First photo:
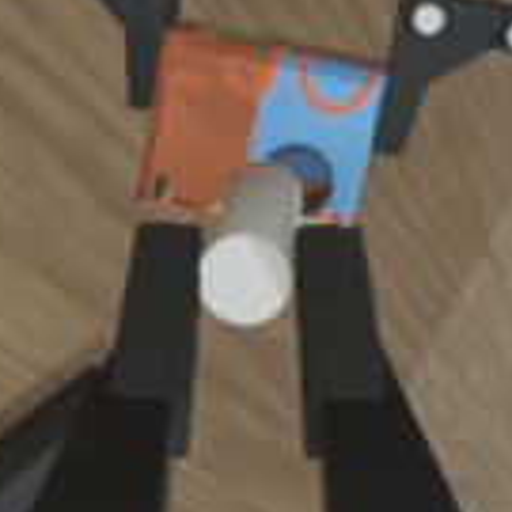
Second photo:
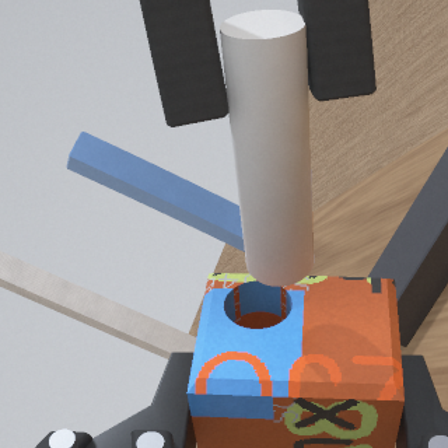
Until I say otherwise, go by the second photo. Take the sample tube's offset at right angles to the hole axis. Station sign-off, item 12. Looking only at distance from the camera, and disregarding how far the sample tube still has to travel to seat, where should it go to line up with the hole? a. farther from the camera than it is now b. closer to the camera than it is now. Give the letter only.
b

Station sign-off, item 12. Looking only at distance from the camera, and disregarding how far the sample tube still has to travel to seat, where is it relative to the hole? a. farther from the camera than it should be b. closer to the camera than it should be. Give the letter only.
a

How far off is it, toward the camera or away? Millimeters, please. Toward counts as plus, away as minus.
-1 mm

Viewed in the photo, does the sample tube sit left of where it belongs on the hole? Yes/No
No

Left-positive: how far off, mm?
-4 mm

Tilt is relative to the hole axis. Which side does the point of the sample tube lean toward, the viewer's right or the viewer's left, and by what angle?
The viewer's right, 3°

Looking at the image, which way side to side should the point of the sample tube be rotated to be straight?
Left
